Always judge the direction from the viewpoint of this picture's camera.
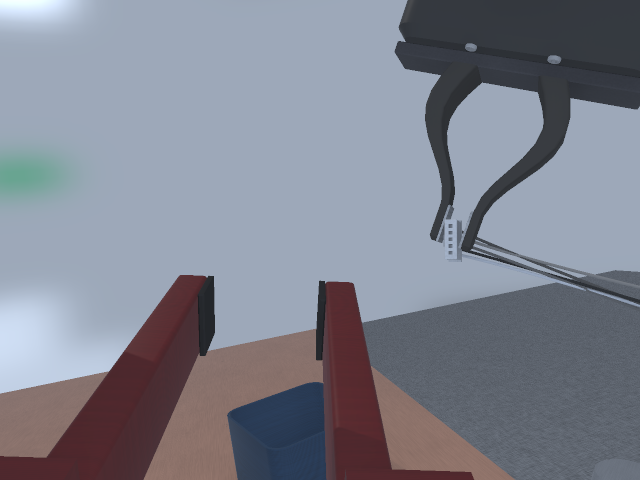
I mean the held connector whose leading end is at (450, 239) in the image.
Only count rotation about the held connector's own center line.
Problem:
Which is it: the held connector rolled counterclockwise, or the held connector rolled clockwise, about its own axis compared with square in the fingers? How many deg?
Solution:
19° counterclockwise
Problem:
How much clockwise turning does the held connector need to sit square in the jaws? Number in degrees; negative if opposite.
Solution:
19
